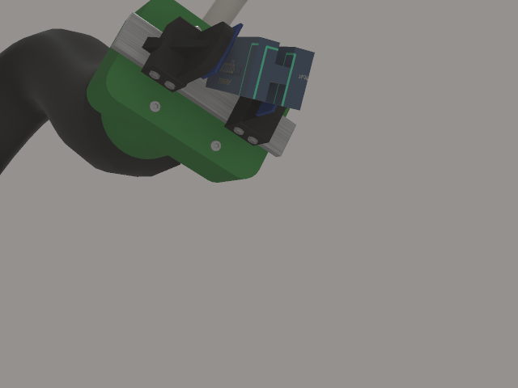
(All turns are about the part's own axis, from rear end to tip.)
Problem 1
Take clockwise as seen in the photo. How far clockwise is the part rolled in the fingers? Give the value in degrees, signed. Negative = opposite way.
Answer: -19
